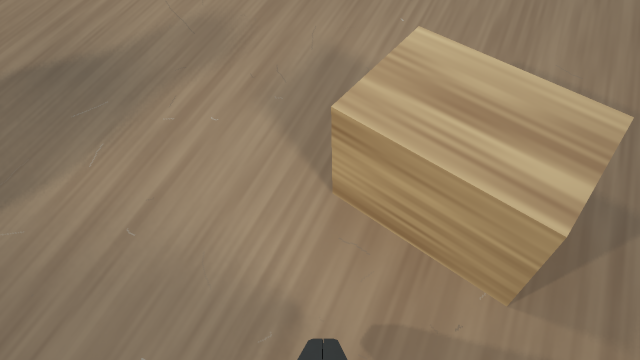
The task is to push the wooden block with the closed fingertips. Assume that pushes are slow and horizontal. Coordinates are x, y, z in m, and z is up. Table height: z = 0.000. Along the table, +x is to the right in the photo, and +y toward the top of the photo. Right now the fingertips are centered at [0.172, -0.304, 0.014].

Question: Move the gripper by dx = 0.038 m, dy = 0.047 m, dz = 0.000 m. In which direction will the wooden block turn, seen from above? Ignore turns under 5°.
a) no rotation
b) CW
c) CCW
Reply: a
